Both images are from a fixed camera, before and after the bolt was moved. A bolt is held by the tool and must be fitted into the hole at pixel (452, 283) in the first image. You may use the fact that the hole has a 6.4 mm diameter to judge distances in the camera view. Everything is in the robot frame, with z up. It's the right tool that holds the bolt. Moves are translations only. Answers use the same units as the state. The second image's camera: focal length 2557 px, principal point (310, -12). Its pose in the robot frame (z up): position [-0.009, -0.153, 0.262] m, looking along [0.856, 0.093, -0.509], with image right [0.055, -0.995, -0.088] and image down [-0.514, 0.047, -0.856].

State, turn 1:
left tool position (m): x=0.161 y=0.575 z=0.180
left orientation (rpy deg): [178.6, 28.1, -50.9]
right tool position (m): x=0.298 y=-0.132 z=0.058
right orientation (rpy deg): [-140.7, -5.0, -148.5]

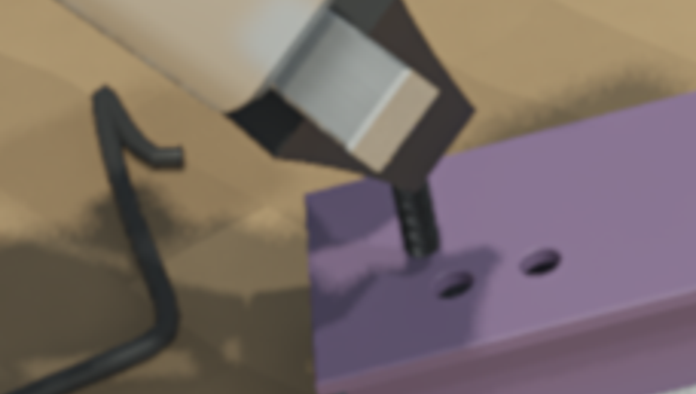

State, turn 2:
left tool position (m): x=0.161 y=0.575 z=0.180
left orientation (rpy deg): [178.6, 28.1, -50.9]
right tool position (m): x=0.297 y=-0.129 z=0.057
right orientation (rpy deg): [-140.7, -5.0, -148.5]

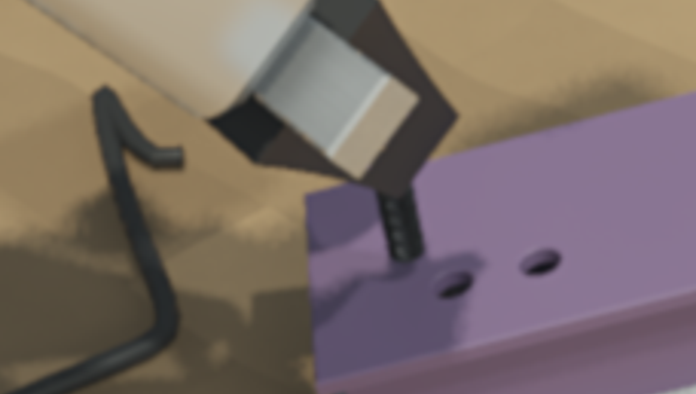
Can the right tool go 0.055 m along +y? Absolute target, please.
x=0.297 y=-0.074 z=0.057
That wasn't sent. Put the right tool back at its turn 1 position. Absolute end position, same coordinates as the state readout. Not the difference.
x=0.298 y=-0.132 z=0.058
